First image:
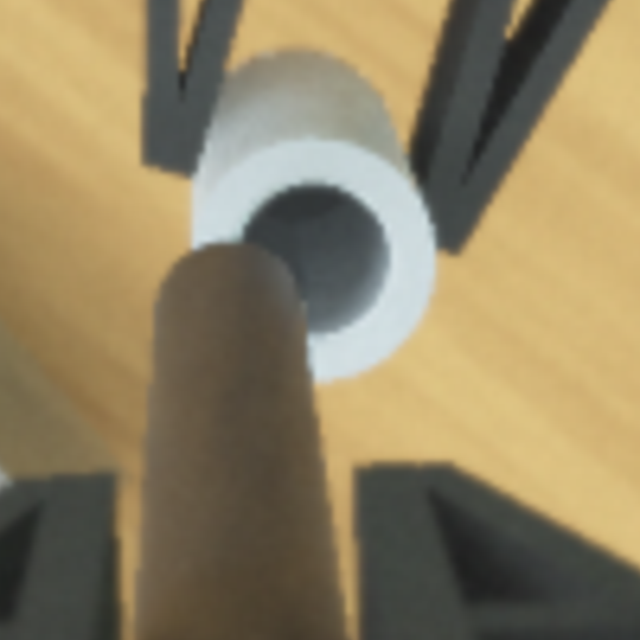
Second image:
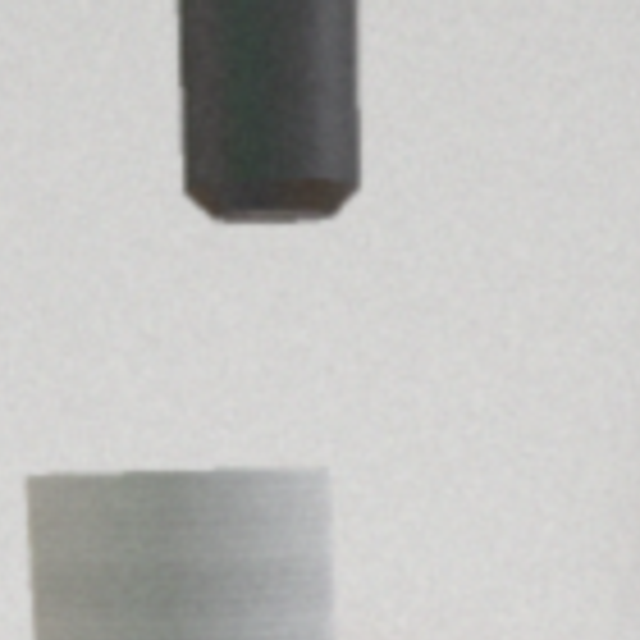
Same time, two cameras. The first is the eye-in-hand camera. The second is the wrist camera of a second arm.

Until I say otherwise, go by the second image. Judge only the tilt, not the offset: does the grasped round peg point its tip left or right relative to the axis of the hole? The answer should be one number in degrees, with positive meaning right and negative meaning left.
0
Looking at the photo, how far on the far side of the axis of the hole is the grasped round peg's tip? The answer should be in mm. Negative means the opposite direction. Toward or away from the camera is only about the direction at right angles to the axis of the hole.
1.9
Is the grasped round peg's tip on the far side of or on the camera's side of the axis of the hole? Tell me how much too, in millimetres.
1.9 mm to the far side
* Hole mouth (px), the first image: [313, 261]
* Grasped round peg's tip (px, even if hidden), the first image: [228, 309]
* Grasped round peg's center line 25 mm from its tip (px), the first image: [232, 420]
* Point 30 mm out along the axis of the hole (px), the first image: [333, 380]
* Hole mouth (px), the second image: [179, 471]
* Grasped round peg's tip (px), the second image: [272, 217]
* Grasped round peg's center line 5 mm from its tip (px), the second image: [270, 98]
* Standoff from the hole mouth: 11.0 mm
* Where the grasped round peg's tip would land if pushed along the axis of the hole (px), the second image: [278, 469]
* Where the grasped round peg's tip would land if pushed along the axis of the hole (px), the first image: [227, 270]
